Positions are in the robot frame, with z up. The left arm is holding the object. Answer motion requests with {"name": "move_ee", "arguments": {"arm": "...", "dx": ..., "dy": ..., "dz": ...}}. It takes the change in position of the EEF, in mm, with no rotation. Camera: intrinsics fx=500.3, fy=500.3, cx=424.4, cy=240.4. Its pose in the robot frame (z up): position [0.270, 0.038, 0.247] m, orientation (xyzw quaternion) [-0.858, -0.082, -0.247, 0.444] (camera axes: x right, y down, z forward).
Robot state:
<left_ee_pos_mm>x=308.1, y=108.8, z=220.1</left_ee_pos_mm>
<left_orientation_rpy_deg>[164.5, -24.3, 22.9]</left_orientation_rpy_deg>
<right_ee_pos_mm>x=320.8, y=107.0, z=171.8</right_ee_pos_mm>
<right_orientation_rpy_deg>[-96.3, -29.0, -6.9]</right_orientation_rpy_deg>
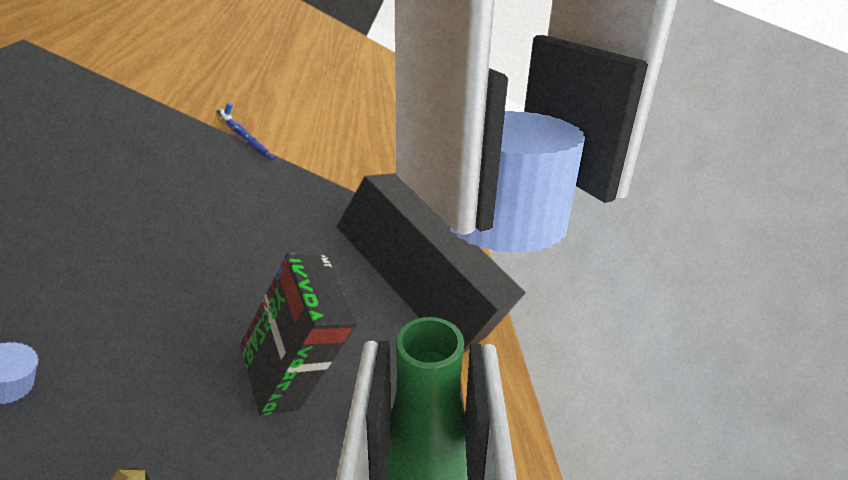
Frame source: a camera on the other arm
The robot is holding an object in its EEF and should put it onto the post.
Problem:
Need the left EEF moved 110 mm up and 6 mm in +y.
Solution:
{"name": "move_ee", "arguments": {"arm": "left", "dx": 0.0, "dy": 6.0, "dz": 110.0}}
